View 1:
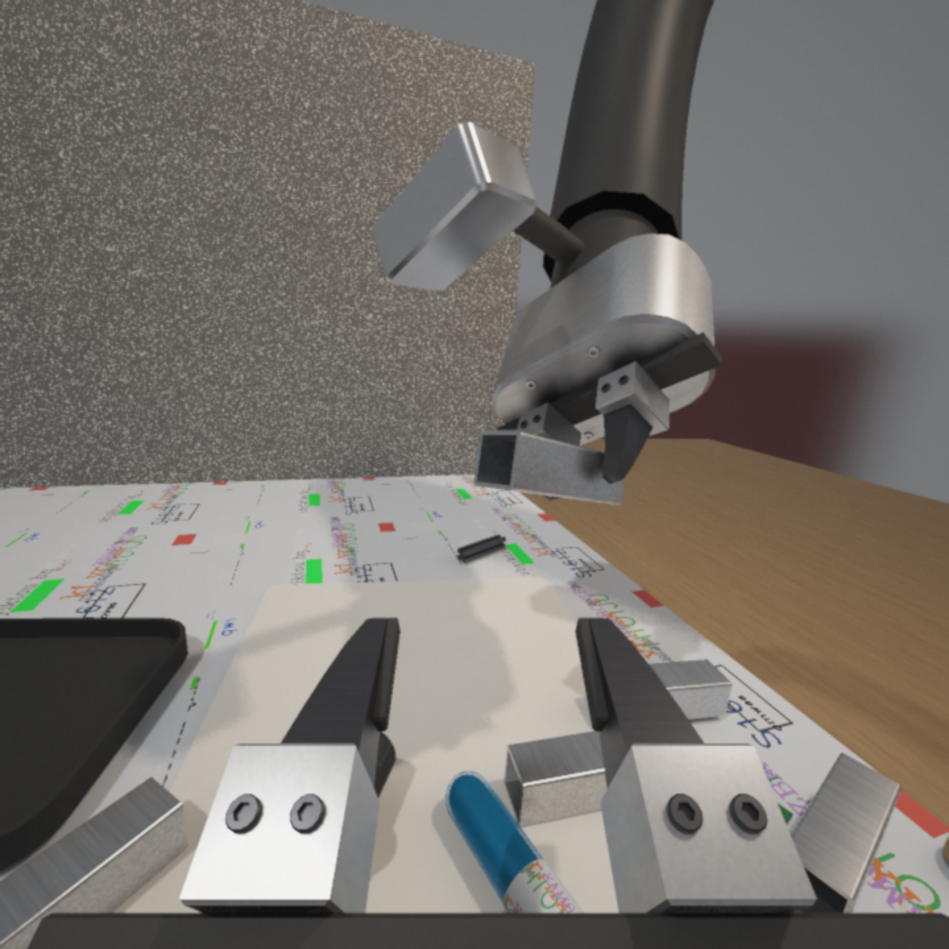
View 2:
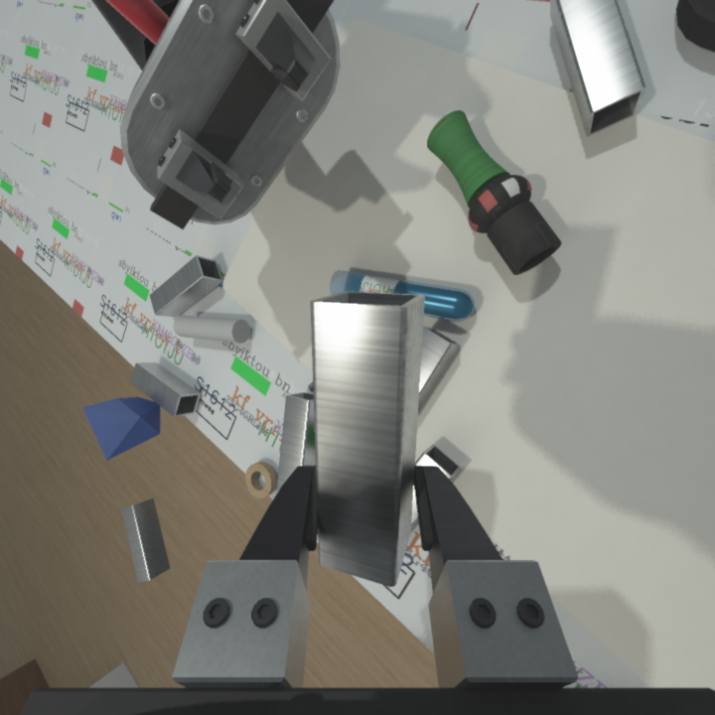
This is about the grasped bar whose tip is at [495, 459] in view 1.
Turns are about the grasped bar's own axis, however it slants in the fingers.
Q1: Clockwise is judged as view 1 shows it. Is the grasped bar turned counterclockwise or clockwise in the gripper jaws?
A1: clockwise
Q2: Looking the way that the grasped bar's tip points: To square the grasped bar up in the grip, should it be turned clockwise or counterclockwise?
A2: clockwise
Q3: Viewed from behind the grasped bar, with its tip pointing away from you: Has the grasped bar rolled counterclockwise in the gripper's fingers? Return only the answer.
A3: yes
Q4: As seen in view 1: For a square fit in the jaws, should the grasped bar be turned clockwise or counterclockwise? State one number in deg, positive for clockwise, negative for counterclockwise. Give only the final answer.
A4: -19
